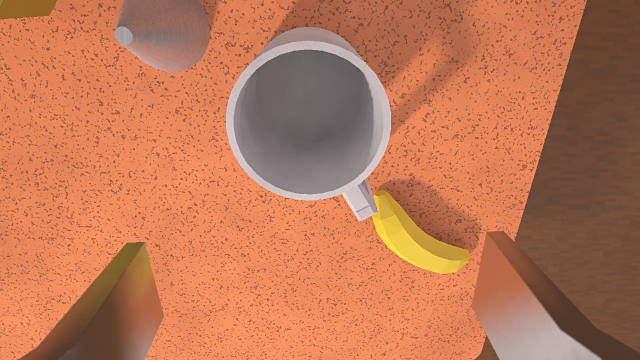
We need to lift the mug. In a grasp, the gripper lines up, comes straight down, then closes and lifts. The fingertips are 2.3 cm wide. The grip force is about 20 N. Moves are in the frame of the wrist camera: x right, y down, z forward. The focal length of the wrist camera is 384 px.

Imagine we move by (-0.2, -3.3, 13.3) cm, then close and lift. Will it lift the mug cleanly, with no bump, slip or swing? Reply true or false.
true

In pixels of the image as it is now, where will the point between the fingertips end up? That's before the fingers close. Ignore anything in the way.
(315, 163)

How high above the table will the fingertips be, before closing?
4.8 cm

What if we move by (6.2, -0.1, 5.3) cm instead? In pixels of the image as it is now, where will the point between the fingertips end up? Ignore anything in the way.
(481, 239)

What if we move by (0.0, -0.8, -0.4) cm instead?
(317, 245)

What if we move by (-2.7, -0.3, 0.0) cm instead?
(206, 264)
